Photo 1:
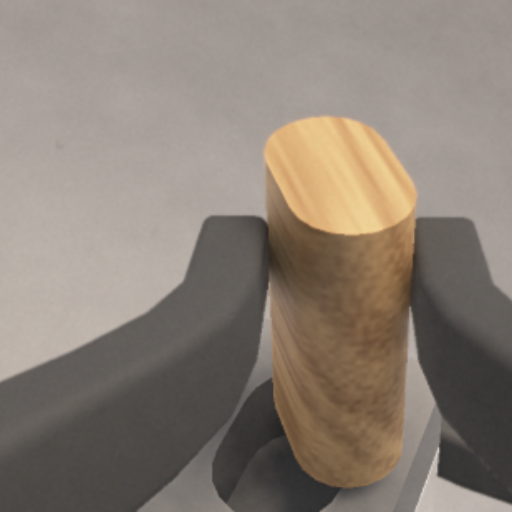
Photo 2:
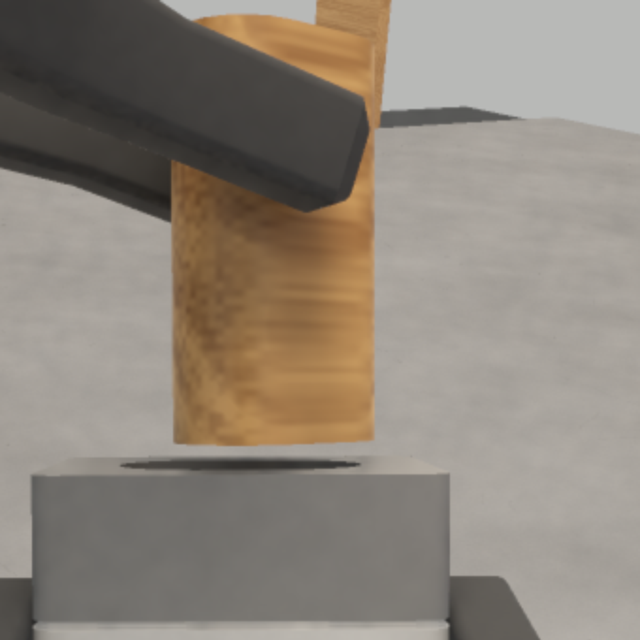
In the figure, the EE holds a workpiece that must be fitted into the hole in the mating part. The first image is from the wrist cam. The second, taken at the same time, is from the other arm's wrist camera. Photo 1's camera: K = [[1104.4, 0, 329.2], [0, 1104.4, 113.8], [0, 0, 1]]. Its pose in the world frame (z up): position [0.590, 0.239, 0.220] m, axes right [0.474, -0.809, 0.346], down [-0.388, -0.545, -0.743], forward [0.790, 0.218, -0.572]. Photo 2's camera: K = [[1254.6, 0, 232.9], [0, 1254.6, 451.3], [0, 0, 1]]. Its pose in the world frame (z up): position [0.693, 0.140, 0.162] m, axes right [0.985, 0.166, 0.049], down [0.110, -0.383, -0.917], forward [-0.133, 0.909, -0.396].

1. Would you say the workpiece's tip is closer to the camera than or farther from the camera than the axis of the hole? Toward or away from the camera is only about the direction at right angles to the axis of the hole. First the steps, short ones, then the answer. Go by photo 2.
Photo 2: tip at (275, 441), hole at (240, 464)
Photo 1: tip at (336, 418), hole at (291, 441)
Let g be the gap along the axis, d the offset away from photo 2's camera, and s the offset to the right in photo 2
s ≈ 3.4 mm
In photo 2 it looks 2.2 mm out along the axis: 1.0 g + 0.06 d = 2.2
In photo 1 it looks 5.5 mm across the axis (right is positive): -0.91 d + 0.41 s = 5.5
Solving: g = 2.5 mm, d = -4.5 mm
Answer: closer
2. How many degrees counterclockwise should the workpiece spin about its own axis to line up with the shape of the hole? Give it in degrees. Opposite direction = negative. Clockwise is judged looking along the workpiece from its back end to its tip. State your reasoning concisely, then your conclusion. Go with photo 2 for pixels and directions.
Across its tip, its midline runs from (189, 444) to (353, 438)
Matched to the hole, that would run from (167, 441) to (384, 440)
So it's rolled about 40° counterclockwise
Answer: -40
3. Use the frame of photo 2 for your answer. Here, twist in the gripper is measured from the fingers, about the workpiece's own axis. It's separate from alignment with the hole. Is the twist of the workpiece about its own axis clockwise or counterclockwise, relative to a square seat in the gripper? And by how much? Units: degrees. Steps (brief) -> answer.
Across its tip, its midline runs from (189, 444) to (353, 438)
Square in the fingers, that would run from (171, 443) to (374, 439)
So it's rolled about 20° counterclockwise
Answer: counterclockwise, 20°
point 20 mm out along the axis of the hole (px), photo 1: (288, 319)
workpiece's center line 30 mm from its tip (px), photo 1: (337, 222)
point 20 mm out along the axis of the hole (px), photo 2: (239, 257)
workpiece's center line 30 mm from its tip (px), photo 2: (274, 116)
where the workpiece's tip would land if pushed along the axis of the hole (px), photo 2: (275, 467)
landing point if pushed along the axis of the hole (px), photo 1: (336, 431)
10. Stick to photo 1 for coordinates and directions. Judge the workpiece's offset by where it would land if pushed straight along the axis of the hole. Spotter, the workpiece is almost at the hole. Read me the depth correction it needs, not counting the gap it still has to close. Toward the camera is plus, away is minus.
+1.4 mm
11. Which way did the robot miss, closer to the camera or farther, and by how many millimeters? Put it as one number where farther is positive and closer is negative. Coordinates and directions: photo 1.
+1.4 mm
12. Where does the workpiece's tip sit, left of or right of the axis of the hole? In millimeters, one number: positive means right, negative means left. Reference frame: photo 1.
5.4
